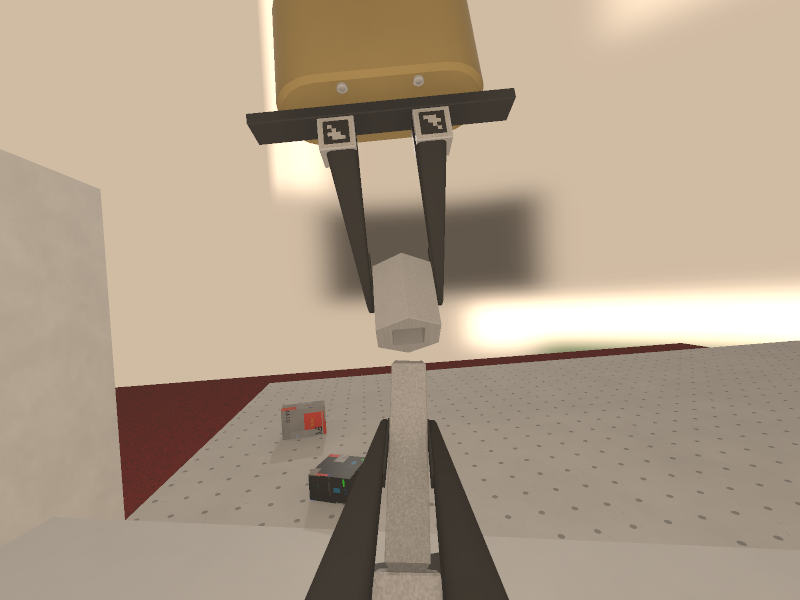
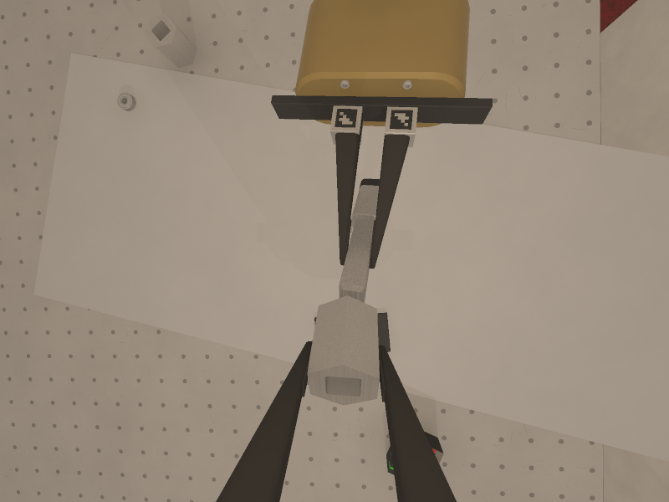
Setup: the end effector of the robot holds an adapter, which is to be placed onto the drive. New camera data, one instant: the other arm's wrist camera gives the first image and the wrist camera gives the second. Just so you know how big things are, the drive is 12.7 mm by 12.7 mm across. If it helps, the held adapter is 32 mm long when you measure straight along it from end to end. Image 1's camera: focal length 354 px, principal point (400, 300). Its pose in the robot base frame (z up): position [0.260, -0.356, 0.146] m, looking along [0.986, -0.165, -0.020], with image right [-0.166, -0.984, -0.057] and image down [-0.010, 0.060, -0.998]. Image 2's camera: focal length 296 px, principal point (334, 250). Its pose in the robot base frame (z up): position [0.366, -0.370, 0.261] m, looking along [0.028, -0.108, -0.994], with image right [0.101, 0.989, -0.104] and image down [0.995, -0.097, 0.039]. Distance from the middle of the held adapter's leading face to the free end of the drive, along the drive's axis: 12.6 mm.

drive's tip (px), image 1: (408, 365)
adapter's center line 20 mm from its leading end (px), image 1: (404, 296)
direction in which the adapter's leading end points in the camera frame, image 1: [0.08, 0.82, -0.57]
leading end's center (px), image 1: (408, 336)
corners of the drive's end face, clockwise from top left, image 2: (340, 288), (362, 291), (361, 305), (340, 303)
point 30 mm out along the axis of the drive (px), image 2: (340, 351)
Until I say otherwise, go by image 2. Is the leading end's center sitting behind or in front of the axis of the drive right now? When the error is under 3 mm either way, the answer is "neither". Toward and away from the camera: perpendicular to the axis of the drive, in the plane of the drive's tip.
neither
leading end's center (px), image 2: (347, 317)
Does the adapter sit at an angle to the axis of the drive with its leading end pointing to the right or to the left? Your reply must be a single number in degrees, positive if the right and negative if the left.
-6
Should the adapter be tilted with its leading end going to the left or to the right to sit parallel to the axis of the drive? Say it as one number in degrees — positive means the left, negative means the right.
-6
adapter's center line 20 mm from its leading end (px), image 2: (345, 357)
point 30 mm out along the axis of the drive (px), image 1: (409, 301)
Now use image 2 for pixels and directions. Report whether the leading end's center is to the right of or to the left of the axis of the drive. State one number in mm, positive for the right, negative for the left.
0.1
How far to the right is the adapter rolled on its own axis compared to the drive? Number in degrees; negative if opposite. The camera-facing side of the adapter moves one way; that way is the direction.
0
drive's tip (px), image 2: (351, 297)
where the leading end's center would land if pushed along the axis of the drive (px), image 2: (351, 297)
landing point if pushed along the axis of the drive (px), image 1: (408, 365)
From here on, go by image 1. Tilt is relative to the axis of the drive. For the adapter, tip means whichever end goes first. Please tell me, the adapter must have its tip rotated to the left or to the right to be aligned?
To the left.
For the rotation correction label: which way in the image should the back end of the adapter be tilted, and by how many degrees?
Right, 6°
